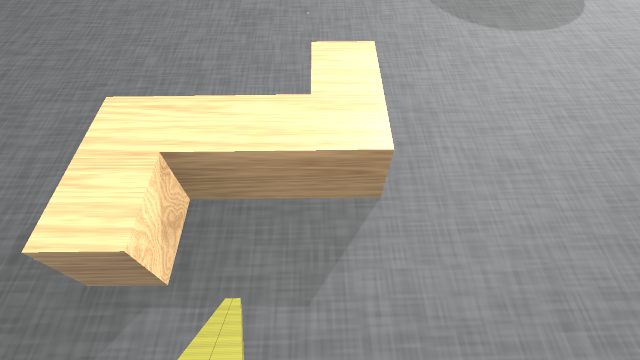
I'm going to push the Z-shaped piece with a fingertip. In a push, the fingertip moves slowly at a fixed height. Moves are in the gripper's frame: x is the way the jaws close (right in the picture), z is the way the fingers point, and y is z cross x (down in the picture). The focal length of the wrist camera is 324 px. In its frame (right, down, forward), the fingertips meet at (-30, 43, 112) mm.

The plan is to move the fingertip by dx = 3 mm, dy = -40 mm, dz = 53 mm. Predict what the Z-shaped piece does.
It slides along with almost no turn.

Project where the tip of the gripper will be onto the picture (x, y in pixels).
(257, 154)

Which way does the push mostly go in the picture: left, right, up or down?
up
